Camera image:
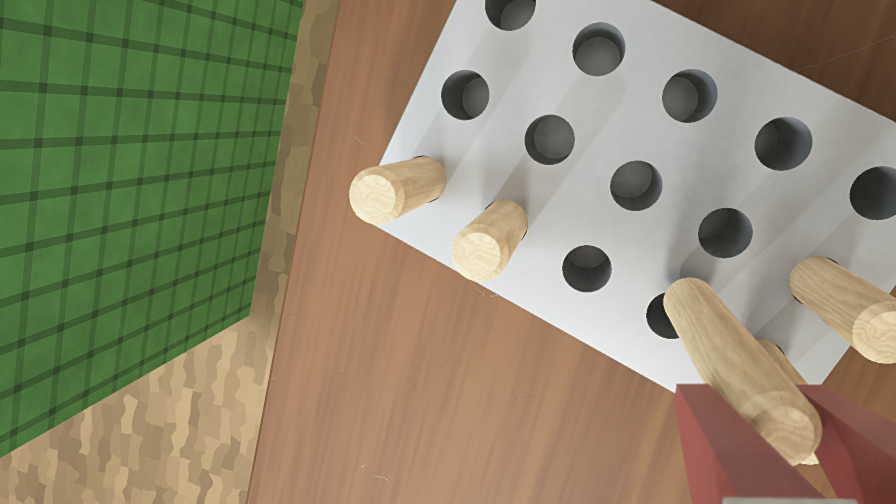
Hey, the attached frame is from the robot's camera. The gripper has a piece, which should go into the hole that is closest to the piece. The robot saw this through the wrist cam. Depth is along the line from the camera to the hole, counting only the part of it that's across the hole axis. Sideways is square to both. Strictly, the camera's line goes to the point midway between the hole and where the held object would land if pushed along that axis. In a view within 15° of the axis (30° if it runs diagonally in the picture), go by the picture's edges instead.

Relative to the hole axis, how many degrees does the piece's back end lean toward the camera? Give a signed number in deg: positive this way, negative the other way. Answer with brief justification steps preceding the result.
If it were straight, the piece would be seen about 17° from end-on
It's seen about 19° from end-on
Its back end leans 19 - 17 = 2° away from the camera, so its tip points toward the camera
=> -2
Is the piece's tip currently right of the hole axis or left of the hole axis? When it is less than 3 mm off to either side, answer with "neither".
Right
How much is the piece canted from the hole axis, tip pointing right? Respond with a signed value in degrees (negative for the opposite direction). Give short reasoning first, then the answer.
Tip at (687, 299)
50 mm back along its center line: (724, 353)
If it were straight, that would be at (716, 351)
The difference has a component of 6.7 px right
At about 4.16 px/mm, that's 6.7 / 4.16 = 1.6 mm
Its back end leans asin(1.6 / 50) = 2° that way, so its tip points left
=> -2
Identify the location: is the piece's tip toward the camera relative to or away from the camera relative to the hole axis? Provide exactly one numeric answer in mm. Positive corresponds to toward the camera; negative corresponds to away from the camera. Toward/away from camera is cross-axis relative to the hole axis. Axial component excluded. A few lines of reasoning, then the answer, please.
Tip at (687, 299), hole at (671, 315)
Gap along the axis ≈ 7.0 mm
Pushed straight in, it lands at (684, 294)
Its miss has a component of 14.7 px toward the camera
Scale that way ≈ 2.9 px/mm
Offset = 14.7 / 2.9 = 5.1 mm
=> 5.1
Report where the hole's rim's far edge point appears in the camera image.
(682, 337)
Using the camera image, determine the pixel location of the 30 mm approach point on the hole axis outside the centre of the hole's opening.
(683, 344)
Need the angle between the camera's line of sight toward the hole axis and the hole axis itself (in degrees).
18°
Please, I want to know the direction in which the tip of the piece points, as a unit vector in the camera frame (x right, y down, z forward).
[0.17, -0.20, 0.97]
